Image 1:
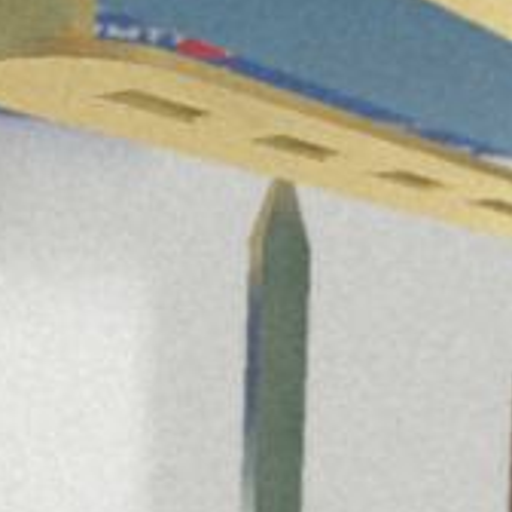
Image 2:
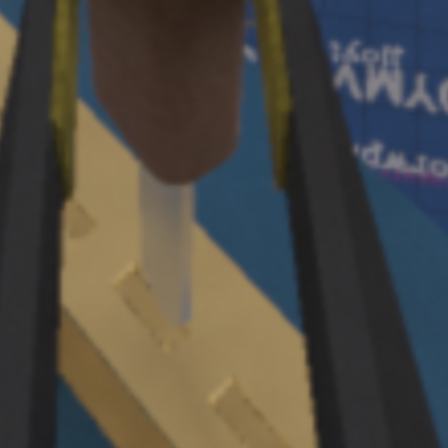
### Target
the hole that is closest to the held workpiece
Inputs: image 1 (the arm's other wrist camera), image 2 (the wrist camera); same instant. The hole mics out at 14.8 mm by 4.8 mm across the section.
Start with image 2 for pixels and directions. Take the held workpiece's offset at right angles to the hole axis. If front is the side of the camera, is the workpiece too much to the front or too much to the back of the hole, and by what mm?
Too much to the front, 3.7 mm.
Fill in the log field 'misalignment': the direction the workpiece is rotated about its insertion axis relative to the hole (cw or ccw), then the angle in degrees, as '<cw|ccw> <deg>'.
cw 8
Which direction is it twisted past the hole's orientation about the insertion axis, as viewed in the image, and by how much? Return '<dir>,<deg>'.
clockwise,8
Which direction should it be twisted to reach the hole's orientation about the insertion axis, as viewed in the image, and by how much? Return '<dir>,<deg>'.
counterclockwise,8
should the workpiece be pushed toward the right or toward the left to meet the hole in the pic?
toward the left
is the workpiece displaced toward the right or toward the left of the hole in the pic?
toward the right
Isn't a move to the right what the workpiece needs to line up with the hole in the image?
No
